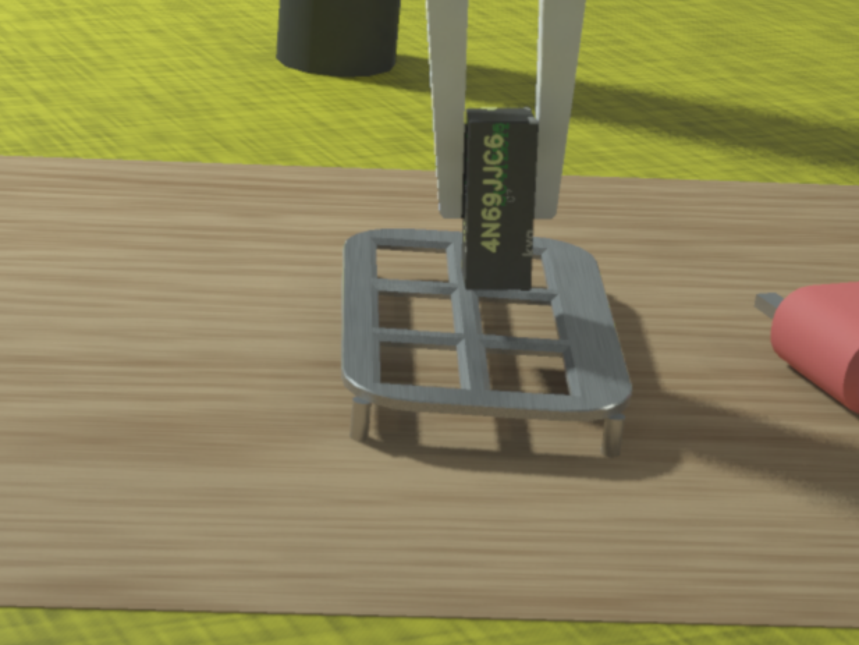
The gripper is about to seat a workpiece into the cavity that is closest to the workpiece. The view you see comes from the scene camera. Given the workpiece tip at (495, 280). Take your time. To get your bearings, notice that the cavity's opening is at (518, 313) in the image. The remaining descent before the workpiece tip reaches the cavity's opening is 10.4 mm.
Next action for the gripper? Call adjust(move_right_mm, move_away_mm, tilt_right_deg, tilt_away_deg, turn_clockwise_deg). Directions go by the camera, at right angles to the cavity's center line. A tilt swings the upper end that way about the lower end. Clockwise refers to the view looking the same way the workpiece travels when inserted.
adjust(7.4, 3.8, 4, -9, -1)

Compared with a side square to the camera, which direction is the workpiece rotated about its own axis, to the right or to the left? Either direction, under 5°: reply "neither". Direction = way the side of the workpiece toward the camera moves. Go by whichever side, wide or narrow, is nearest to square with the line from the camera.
neither

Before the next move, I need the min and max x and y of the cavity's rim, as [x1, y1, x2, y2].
[478, 291, 561, 336]

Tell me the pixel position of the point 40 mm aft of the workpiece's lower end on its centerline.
(500, 135)

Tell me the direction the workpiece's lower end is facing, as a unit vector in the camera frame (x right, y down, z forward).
[0.00, 0.95, 0.30]

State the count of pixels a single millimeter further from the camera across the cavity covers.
1.3

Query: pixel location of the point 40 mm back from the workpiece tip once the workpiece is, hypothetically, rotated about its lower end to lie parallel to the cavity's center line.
(510, 140)

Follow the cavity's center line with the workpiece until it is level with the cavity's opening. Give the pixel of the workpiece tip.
(491, 315)

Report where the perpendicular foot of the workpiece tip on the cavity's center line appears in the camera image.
(522, 278)

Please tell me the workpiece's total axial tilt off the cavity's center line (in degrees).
10°
